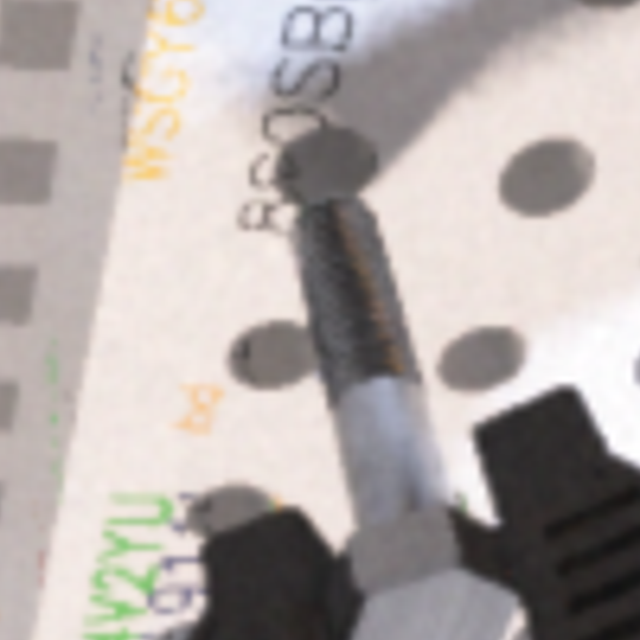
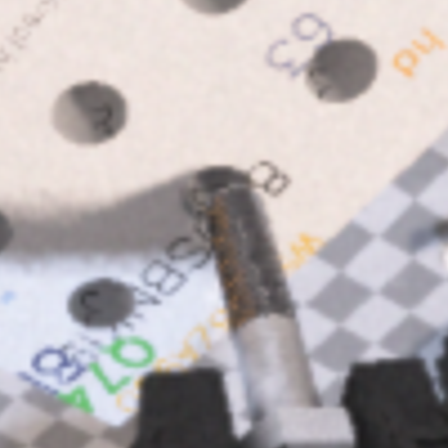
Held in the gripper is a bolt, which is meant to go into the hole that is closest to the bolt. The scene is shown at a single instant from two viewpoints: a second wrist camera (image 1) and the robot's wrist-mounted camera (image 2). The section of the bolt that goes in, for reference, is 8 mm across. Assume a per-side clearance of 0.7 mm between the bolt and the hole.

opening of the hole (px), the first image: (324, 168)
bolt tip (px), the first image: (332, 226)
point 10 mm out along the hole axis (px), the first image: (345, 242)
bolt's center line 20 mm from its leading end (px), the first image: (373, 385)
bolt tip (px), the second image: (234, 208)
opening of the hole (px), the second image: (217, 194)
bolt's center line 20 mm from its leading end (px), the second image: (262, 320)
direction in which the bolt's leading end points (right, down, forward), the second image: [-0.05, -0.48, 0.88]
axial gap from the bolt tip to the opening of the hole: 5.4 mm
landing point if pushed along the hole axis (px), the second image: (227, 182)
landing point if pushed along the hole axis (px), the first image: (322, 187)
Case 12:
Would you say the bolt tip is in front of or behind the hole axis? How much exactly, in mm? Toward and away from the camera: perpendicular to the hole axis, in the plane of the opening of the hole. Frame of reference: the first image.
behind, 2.1 mm
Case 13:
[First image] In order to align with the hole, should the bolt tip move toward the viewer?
yes
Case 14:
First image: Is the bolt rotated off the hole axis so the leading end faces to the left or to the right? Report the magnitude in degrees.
0 degrees
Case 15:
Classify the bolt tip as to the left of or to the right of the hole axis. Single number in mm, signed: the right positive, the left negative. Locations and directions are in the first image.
-0.7
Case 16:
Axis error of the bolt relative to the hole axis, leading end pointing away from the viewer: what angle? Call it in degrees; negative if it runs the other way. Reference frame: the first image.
+1
